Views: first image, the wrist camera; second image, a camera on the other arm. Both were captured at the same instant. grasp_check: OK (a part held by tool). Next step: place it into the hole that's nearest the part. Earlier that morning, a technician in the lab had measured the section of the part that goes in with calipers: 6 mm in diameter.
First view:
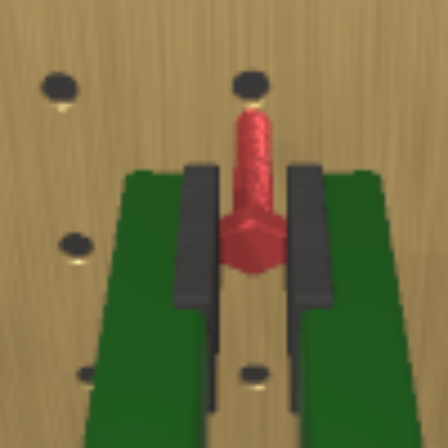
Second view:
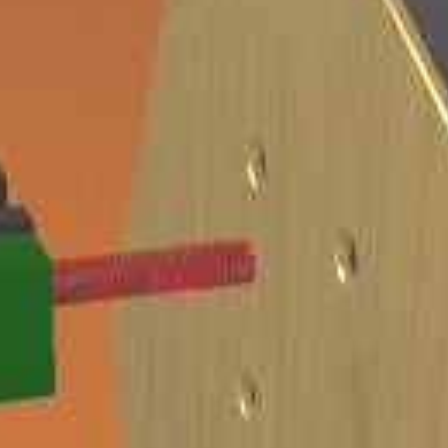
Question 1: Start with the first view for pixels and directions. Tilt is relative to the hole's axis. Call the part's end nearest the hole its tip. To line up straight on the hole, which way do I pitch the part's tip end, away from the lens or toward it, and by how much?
Away from the lens, 2°

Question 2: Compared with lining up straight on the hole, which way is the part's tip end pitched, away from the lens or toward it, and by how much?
Toward the lens, 2°

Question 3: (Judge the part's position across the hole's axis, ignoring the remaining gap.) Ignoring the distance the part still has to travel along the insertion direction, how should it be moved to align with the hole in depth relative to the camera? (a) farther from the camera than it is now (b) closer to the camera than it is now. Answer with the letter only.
a

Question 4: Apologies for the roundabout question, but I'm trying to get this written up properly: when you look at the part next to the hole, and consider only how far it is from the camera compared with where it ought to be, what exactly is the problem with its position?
It's too close to the camera
